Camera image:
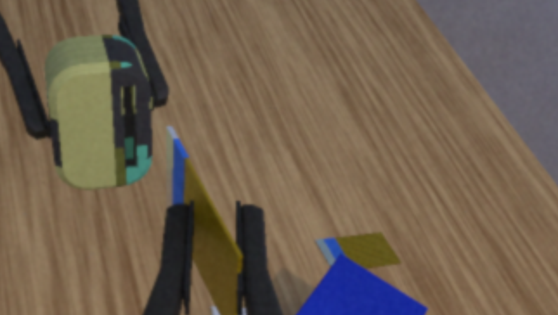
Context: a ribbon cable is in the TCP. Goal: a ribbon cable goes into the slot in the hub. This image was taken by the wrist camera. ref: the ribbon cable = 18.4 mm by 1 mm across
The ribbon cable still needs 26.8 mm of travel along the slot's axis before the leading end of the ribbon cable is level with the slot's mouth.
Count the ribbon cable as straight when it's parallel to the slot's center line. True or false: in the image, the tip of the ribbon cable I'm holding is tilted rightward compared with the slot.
False
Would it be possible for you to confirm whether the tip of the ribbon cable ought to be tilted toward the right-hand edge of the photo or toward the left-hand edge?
It ought to be tilted toward the right-hand edge.
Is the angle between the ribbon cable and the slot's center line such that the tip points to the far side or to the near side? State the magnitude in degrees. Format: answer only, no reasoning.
near side, 7°
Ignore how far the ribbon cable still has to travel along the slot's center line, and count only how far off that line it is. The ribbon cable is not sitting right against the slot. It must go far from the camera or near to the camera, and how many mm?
Far from the camera, by 4.9 mm.
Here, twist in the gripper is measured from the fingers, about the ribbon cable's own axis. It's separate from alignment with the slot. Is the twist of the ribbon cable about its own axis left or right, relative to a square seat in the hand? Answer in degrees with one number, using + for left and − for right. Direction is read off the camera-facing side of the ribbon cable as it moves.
-2
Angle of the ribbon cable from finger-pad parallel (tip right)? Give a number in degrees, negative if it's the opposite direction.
-20
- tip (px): x=168, y=167
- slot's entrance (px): x=129, y=128
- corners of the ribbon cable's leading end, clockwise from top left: x=166, y=126, x=171, y=125, x=170, y=205, x=165, y=206
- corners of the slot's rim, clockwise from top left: x=122, y=87, x=133, y=87, x=136, y=167, x=126, y=168
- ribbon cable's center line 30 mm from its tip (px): x=224, y=275
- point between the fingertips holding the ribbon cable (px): x=214, y=212
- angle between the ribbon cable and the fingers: 21°
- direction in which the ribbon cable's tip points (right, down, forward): [-0.36, -0.56, 0.75]
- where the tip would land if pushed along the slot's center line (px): x=146, y=102
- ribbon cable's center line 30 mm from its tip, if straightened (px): x=202, y=265
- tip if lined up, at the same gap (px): x=149, y=196
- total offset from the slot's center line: 7.0 mm
